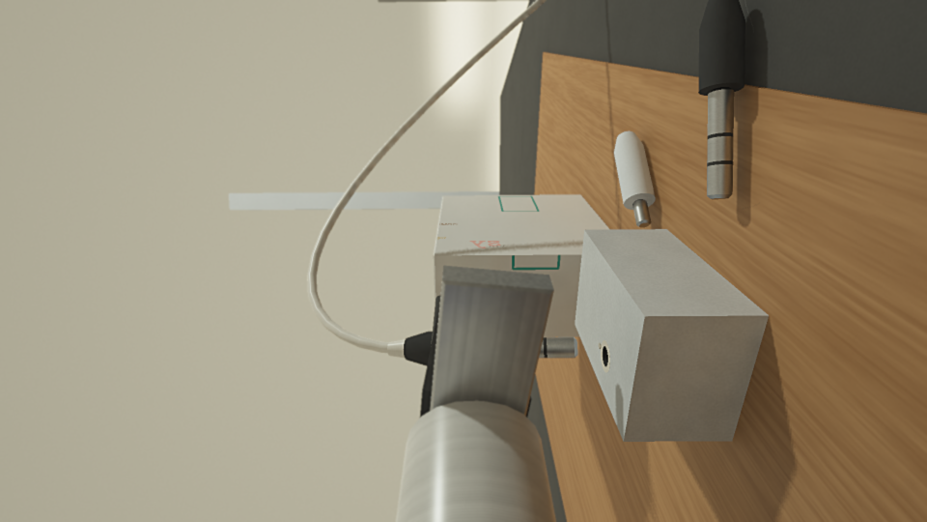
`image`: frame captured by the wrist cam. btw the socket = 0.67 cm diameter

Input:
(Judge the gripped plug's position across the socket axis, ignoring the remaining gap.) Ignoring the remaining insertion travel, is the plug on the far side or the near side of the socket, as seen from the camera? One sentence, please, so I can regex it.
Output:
It is on the near side.
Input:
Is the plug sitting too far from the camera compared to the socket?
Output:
No
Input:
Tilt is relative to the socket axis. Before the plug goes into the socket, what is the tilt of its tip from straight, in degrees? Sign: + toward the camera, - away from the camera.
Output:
+12°
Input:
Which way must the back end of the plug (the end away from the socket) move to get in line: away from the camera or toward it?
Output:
Toward it
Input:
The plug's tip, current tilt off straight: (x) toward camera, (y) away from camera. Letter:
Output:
x
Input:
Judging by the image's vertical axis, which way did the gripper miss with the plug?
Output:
Up
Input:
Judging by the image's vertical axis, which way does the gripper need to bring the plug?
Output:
Down
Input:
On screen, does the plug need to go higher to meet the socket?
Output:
No
